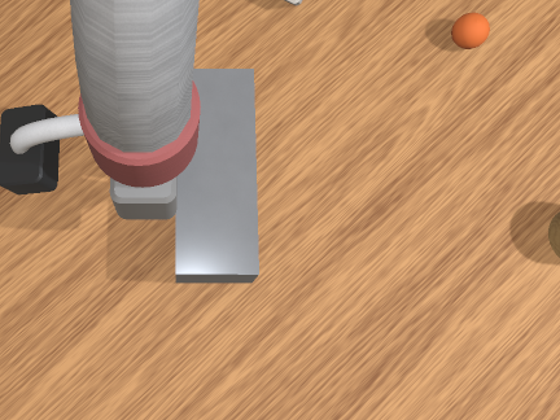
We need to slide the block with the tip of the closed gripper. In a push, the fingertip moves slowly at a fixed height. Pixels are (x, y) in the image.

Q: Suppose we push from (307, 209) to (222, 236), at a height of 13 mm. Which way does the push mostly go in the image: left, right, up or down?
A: left

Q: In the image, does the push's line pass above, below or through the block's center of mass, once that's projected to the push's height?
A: Below it

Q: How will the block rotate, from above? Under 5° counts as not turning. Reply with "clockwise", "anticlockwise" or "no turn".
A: clockwise
